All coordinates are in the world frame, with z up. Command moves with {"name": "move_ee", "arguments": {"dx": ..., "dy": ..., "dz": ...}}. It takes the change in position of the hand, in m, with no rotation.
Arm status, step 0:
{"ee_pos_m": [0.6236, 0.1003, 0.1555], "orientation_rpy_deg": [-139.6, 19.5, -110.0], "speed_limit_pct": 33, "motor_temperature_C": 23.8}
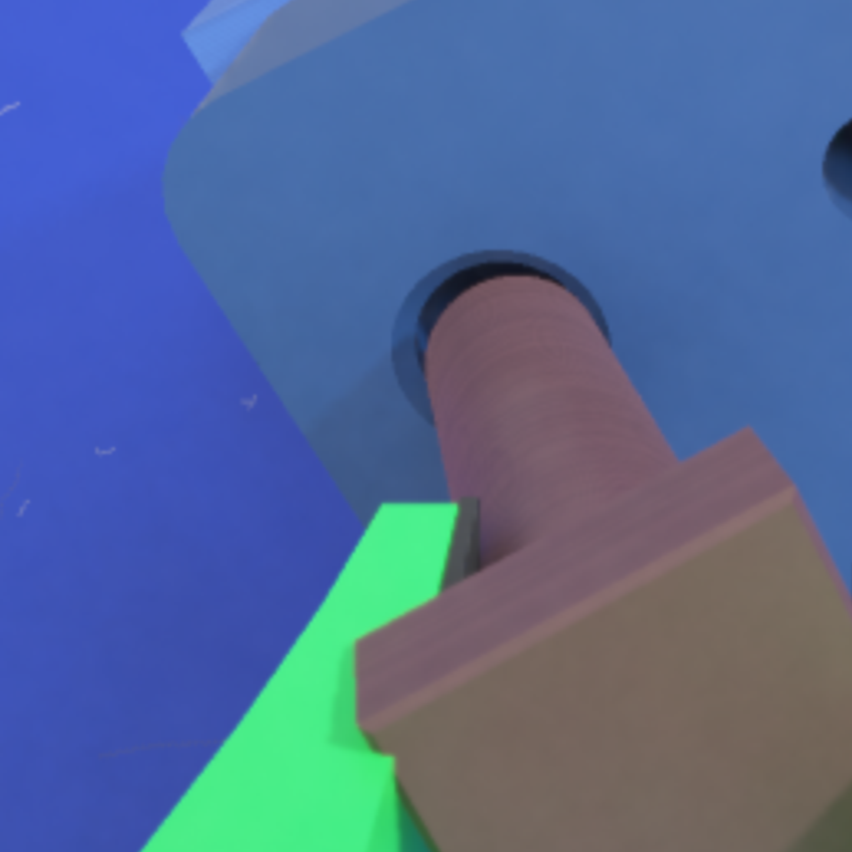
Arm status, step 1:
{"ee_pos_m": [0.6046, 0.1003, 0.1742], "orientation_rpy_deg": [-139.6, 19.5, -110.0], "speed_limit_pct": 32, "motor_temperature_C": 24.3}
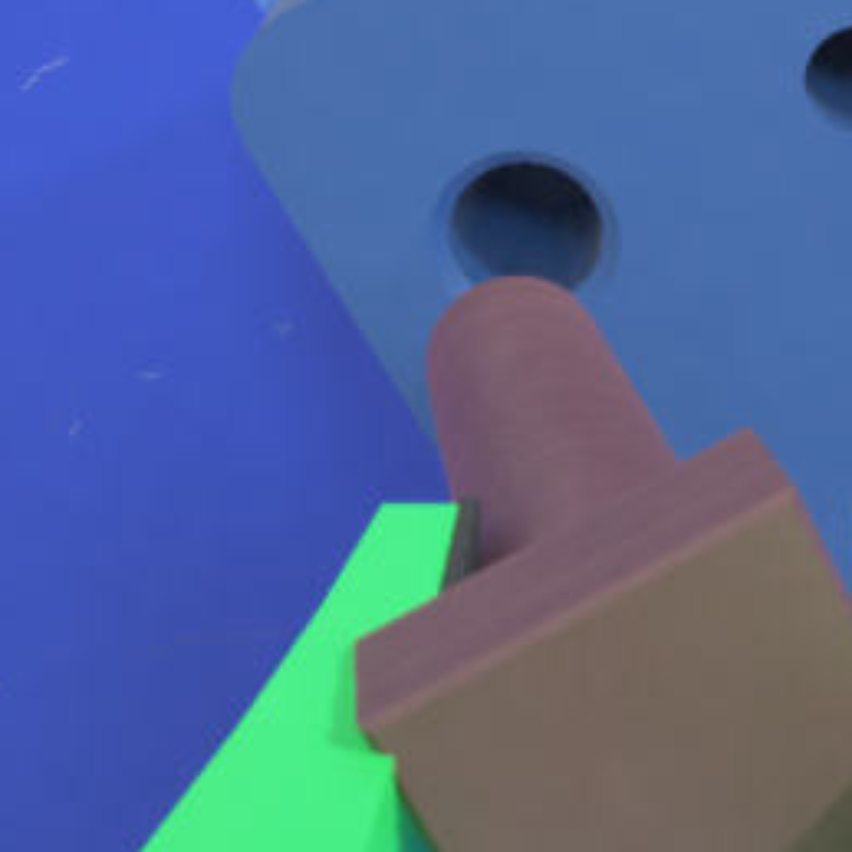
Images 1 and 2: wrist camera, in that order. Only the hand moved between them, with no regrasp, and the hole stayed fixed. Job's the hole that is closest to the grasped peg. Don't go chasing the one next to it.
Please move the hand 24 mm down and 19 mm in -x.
{"name": "move_ee", "arguments": {"dx": -0.0190, "dy": 0.0000, "dz": -0.0240}}
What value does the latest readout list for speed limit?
32%
